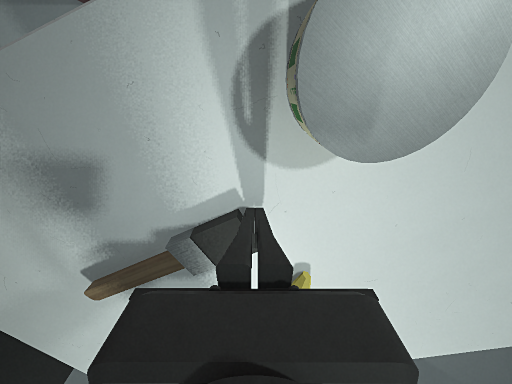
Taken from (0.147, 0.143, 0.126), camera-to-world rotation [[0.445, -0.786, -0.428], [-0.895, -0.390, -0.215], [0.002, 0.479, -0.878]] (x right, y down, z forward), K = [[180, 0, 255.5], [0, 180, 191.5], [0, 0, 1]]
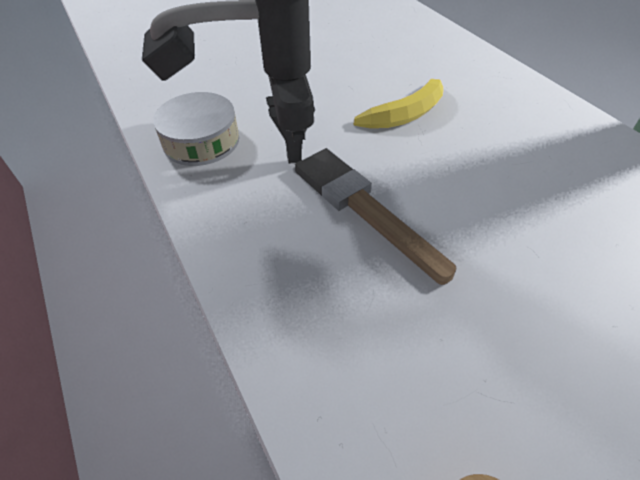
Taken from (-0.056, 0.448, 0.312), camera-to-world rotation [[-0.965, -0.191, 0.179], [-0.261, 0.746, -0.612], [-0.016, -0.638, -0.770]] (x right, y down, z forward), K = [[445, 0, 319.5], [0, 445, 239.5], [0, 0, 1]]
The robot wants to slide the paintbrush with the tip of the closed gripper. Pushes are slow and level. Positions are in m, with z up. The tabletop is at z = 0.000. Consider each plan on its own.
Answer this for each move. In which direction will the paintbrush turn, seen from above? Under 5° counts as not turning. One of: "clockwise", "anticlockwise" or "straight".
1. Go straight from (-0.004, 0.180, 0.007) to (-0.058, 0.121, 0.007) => anticlockwise
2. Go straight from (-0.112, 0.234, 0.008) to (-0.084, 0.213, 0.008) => straight
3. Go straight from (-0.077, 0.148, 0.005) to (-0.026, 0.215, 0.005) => clockwise
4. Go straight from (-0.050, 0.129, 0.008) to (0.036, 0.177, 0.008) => clockwise
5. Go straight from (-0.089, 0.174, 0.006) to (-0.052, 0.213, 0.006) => clockwise
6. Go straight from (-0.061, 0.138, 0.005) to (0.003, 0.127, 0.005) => anticlockwise
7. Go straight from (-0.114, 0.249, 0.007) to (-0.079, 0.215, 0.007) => straight
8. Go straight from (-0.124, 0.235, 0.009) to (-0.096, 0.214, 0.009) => straight
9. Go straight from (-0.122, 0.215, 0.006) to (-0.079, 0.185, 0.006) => straight
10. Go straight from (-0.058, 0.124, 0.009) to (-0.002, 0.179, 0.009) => clockwise
